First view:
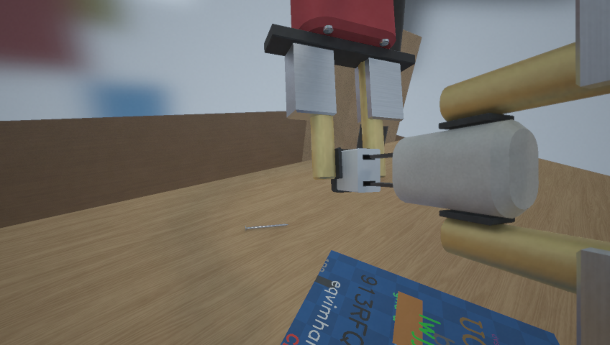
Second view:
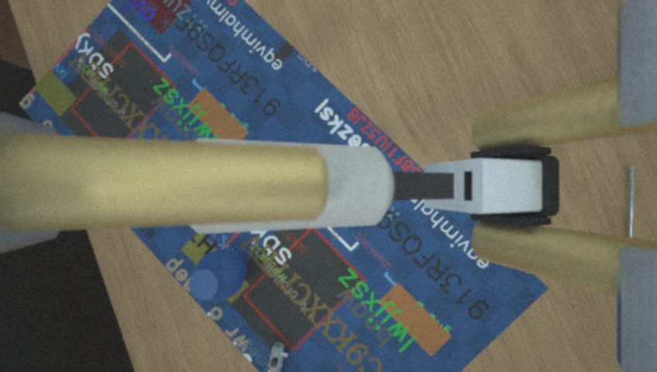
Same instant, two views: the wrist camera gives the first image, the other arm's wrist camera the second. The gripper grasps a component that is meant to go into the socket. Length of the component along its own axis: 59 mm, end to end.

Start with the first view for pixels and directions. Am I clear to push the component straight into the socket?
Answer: Yes. It's lined up and straight, so push it straight in.

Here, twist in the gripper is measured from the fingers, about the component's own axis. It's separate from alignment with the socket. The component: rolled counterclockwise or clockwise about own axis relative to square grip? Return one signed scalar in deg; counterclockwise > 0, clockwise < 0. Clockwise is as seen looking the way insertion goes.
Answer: 0
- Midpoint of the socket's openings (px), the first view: (369, 170)
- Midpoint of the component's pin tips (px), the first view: (375, 170)
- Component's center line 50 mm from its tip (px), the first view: (488, 169)
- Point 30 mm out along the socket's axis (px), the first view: (418, 169)
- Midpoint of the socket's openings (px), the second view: (449, 186)
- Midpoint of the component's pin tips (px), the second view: (434, 186)
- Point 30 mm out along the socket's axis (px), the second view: (346, 186)
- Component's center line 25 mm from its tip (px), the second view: (347, 186)
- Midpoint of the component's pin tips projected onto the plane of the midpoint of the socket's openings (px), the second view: (449, 186)
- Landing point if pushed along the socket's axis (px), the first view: (369, 170)
